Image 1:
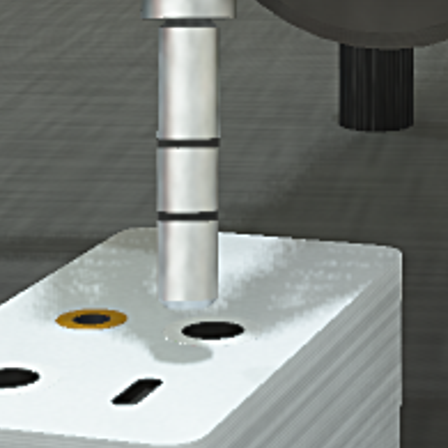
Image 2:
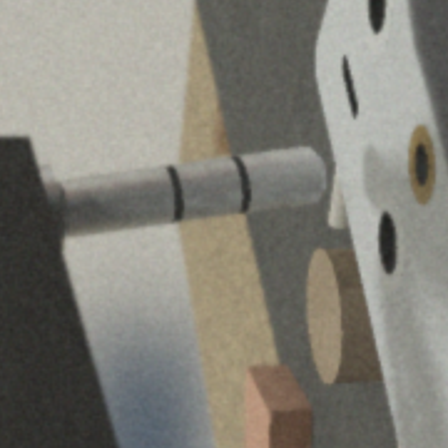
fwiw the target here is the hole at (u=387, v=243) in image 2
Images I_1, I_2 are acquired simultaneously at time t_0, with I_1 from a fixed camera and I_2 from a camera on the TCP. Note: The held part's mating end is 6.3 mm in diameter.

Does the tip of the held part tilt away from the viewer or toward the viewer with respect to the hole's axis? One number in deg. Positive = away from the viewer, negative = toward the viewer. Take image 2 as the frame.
8.5
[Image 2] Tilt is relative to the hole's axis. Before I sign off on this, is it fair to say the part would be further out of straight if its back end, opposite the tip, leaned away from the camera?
No
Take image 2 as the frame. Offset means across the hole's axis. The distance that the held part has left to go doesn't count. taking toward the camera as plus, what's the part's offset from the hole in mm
-6.0 mm
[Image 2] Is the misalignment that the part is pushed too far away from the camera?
Yes
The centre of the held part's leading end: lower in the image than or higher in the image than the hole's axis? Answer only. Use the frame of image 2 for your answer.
higher
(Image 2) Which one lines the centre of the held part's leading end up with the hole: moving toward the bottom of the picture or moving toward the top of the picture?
down
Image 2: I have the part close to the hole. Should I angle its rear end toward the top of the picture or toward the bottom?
Top
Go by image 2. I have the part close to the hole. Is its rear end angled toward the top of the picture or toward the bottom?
Bottom
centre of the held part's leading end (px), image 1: (187, 307)
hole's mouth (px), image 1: (213, 330)
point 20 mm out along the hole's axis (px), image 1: (213, 149)
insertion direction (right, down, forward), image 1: [-0.01, 1.00, 0.09]
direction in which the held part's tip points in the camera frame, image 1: [0.01, 1.00, -0.10]
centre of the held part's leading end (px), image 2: (318, 173)
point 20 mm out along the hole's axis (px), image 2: (197, 248)
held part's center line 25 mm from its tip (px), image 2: (98, 204)
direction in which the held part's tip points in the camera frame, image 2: [0.98, -0.13, 0.12]
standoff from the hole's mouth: 5.4 mm
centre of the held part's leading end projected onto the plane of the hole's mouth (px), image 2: (367, 172)
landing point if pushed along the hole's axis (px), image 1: (187, 358)
